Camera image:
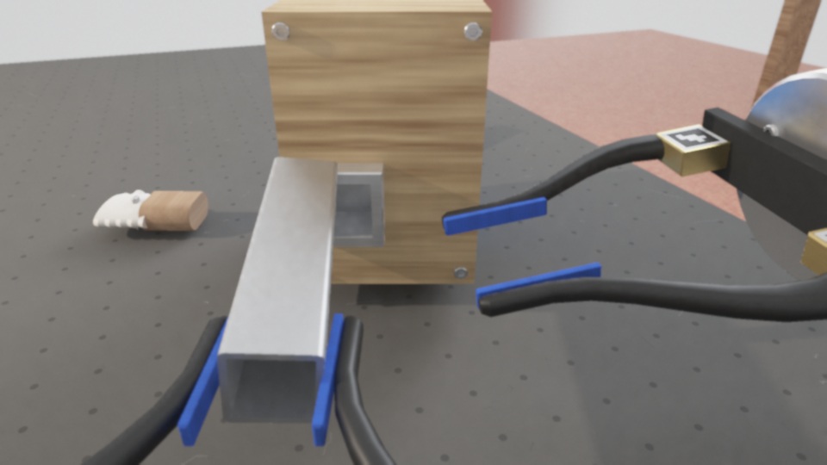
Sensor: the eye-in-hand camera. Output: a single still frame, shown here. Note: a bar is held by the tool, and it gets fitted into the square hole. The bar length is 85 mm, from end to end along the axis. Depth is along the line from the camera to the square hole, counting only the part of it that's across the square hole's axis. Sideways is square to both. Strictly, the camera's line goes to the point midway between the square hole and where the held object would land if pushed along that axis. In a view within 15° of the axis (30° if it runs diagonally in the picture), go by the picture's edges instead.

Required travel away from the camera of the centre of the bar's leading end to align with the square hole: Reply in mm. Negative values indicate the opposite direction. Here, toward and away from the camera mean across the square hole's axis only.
6
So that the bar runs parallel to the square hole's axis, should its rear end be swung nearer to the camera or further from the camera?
nearer
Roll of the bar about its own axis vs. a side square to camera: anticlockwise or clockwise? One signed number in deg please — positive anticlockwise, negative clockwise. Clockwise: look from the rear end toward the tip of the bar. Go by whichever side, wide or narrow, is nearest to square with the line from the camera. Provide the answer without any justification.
7
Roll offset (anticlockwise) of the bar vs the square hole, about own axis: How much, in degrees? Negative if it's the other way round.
-7
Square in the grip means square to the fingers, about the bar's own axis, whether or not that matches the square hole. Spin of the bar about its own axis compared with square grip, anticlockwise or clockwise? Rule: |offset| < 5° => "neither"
clockwise
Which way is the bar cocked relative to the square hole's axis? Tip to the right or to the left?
left
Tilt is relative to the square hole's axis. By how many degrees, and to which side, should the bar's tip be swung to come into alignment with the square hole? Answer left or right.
6 degrees, right
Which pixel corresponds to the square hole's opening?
[341, 211]
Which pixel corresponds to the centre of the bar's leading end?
[305, 186]
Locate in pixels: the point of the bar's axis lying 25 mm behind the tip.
[299, 228]
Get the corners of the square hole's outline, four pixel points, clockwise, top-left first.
[308, 184], [370, 184], [372, 238], [313, 238]
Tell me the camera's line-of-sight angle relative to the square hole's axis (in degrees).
28
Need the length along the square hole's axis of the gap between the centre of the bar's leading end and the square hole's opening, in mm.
3
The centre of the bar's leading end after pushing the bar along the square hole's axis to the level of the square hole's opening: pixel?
[307, 183]
